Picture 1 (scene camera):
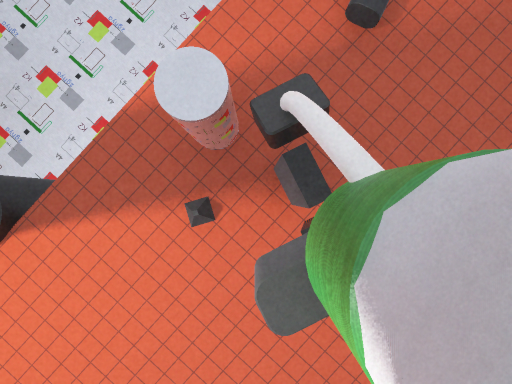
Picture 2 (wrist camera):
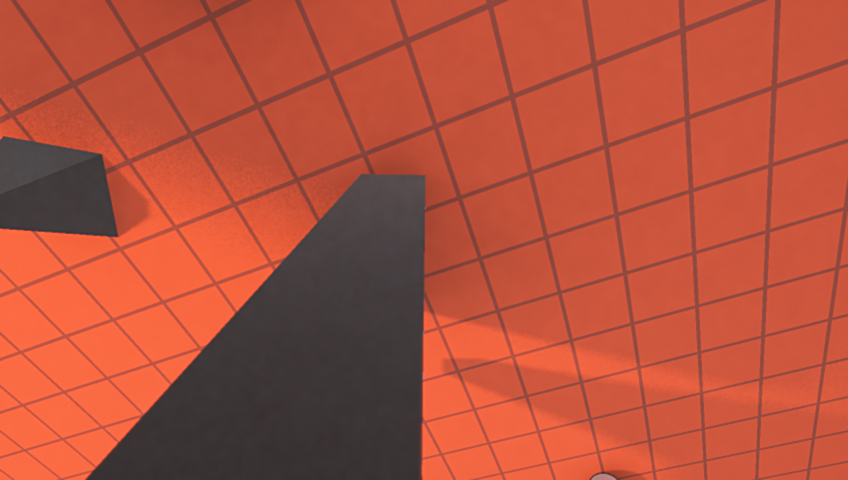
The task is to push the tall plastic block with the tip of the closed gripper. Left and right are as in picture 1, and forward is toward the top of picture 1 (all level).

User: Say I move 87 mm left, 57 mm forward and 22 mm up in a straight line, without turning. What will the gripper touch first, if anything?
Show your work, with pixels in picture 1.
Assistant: Path of the gripper's tip: (311, 221) to (228, 165)
Height above the table: 23 mm to 45 mm
After 13 mm, a finger hits the tall plastic block at (312, 206).
Answer: The tall plastic block
